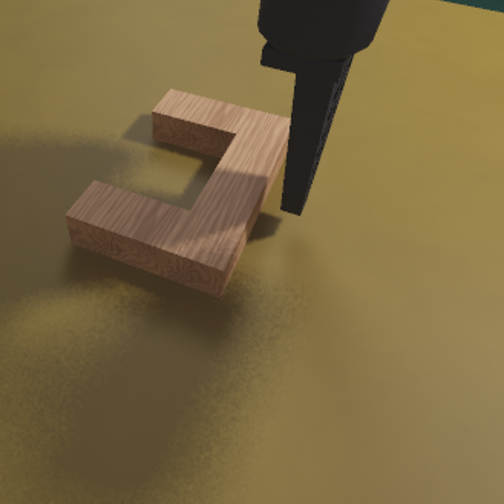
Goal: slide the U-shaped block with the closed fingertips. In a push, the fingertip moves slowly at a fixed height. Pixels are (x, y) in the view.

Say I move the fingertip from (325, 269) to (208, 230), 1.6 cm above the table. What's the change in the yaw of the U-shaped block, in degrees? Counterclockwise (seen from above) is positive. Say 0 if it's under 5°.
-13
